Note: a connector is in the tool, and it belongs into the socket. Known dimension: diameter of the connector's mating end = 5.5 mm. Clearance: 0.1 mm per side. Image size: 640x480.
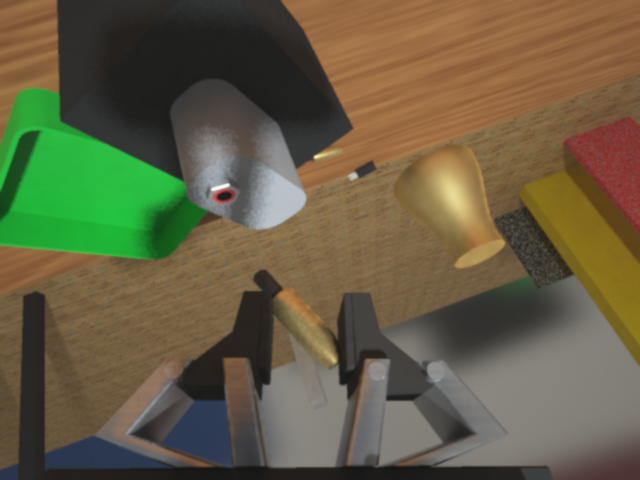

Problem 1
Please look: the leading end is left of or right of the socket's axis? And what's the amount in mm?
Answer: 4.2 mm right

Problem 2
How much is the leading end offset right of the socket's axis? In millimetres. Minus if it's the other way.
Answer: 4.2

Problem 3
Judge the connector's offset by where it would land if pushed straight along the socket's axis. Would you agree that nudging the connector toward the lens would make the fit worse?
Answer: Yes

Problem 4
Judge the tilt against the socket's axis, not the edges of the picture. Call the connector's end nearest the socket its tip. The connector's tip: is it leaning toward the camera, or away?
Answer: toward

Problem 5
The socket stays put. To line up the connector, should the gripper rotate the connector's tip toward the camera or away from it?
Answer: Rotate the tip 2° away from the camera.

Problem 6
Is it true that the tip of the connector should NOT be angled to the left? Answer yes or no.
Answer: yes

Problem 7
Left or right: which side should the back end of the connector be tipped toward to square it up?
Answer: Left

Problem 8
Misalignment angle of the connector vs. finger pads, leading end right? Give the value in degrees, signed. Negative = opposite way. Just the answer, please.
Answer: -42

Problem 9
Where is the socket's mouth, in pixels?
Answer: (224, 196)

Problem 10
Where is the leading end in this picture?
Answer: (258, 273)

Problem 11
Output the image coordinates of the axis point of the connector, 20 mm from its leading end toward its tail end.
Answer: (299, 319)

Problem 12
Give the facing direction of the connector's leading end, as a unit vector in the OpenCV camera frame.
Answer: [-0.67, -0.67, 0.32]

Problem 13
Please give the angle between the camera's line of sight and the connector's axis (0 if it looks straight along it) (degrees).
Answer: 69

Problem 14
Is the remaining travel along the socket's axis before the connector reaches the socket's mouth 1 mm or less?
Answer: no

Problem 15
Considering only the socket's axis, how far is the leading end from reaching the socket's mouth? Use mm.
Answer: 35.9 mm

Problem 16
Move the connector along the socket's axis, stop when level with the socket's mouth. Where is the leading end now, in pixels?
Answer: (234, 188)

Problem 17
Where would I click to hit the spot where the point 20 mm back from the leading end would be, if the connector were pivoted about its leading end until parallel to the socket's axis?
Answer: (274, 331)

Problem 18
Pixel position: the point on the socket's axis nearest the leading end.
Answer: (246, 281)
